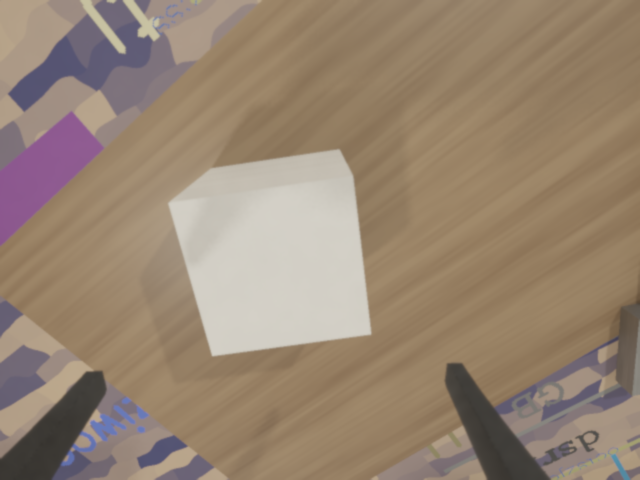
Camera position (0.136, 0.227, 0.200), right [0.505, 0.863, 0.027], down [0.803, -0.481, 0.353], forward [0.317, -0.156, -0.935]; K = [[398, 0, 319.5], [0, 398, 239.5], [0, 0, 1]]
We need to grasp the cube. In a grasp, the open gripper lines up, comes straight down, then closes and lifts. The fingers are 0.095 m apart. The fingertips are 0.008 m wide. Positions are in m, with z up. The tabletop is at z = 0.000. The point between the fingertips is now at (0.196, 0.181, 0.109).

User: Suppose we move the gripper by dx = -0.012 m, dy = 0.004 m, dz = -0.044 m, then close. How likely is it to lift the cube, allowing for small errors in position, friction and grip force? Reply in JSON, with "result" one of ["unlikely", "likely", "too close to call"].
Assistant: {"result": "too close to call"}
